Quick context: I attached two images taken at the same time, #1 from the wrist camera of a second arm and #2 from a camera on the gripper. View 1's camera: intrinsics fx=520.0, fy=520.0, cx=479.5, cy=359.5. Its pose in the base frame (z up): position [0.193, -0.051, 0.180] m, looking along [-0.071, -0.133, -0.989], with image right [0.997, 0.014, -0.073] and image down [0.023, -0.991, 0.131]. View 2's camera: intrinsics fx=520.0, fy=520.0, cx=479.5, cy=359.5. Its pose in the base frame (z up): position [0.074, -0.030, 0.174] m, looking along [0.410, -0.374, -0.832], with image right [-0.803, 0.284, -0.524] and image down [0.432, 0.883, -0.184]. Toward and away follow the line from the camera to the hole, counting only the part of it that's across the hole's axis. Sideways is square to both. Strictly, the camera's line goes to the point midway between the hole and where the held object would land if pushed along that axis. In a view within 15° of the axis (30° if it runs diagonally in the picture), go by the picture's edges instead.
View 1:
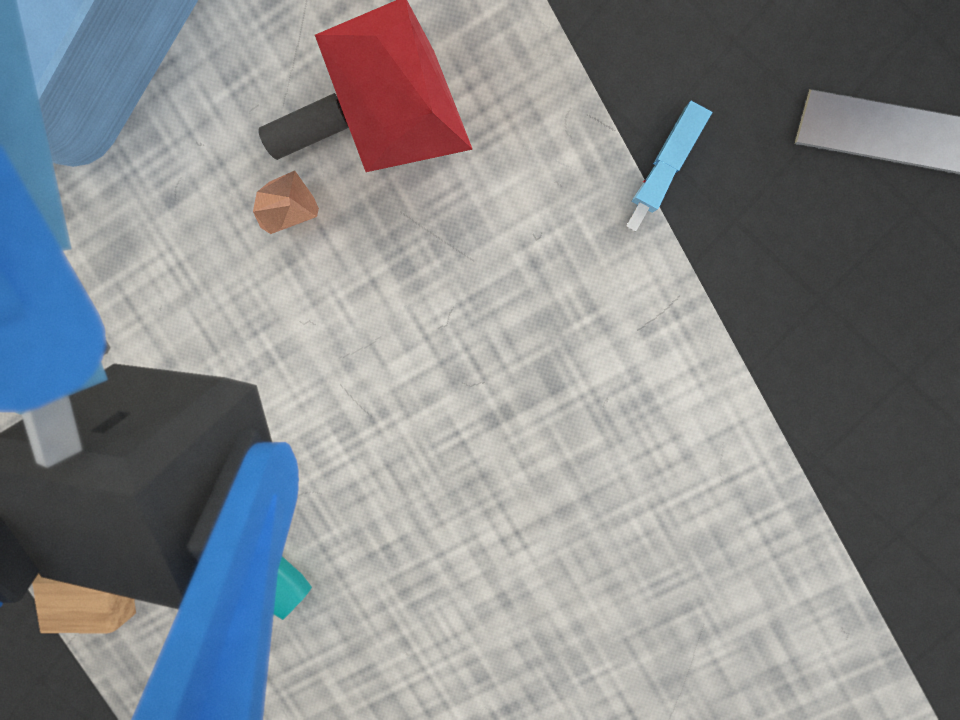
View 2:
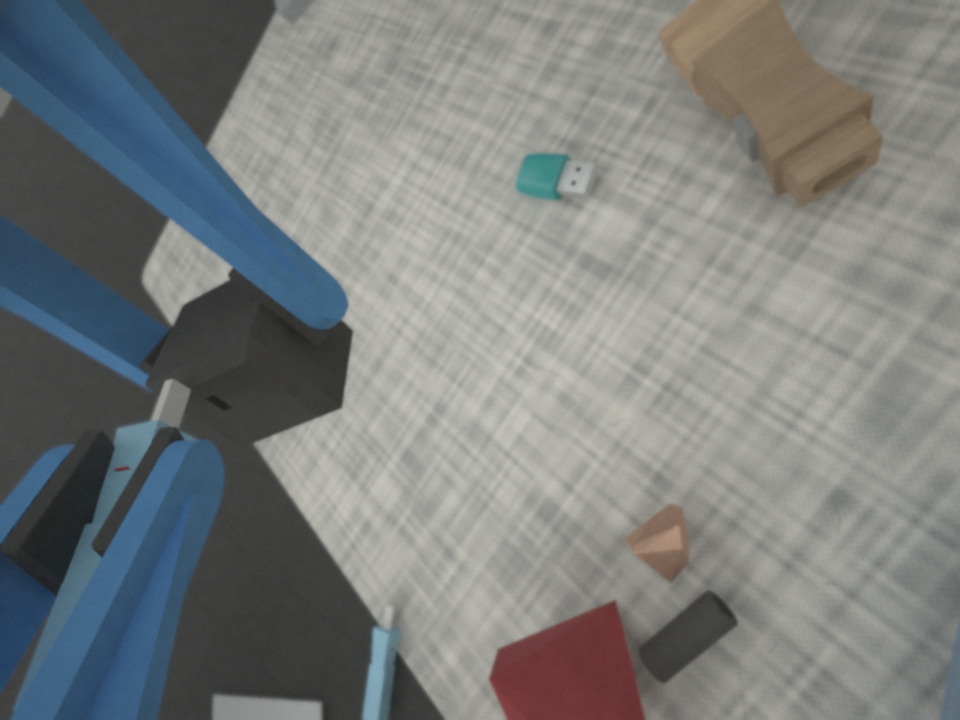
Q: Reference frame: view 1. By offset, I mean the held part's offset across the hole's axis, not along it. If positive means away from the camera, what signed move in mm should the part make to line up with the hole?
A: +4.3 mm
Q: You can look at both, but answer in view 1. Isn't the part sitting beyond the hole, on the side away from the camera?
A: No
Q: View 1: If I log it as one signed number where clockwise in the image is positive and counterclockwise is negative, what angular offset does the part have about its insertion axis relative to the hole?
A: 8°
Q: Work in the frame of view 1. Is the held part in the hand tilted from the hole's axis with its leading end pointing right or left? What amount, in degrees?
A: 9 deg left
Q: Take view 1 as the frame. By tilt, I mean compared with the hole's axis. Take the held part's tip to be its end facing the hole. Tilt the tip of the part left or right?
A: Right
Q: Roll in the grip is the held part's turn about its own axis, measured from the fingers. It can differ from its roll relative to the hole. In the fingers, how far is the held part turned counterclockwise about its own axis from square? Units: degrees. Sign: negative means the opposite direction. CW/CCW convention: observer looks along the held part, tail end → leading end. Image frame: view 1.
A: +17
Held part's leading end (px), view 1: (60, 457)
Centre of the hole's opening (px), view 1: (111, 422)
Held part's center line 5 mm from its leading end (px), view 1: (48, 416)
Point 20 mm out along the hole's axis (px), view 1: (34, 256)
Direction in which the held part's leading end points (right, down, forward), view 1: [-0.11, 0.90, 0.42]
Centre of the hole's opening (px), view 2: (219, 403)
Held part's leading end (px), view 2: (178, 385)
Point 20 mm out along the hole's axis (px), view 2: (179, 519)
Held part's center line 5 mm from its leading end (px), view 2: (168, 414)
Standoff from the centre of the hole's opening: 0.7 mm
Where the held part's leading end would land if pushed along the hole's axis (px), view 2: (179, 381)
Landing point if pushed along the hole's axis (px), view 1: (62, 462)
